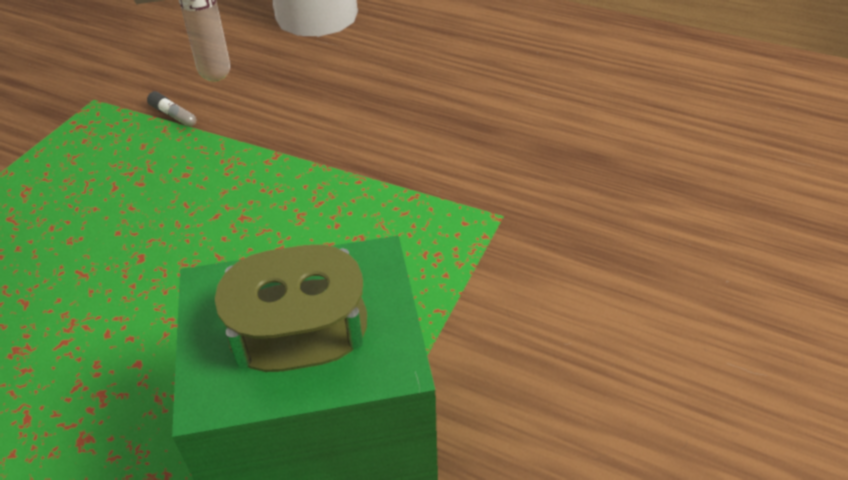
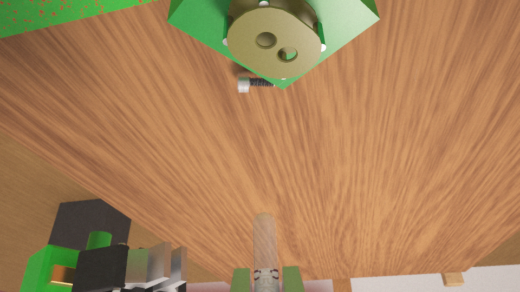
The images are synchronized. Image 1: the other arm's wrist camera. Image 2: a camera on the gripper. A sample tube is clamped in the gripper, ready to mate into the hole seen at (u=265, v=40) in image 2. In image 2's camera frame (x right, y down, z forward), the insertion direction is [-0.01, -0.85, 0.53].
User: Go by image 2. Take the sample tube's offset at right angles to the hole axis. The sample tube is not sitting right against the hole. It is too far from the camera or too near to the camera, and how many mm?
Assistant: Too far from the camera, by 4.2 mm.
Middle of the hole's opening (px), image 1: [270, 289]
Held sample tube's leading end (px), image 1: [216, 78]
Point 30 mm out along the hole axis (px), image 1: [254, 224]
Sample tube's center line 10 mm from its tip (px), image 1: [207, 42]
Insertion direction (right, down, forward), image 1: [0.03, 0.70, 0.71]
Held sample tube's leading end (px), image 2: [263, 213]
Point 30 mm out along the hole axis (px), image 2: [267, 88]
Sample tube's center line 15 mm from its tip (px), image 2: [265, 255]
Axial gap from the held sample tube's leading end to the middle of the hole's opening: 84.8 mm
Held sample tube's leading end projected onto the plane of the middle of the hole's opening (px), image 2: [259, 47]
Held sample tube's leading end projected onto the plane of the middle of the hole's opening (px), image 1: [273, 301]

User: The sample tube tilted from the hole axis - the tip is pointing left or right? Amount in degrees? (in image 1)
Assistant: 0.9° left
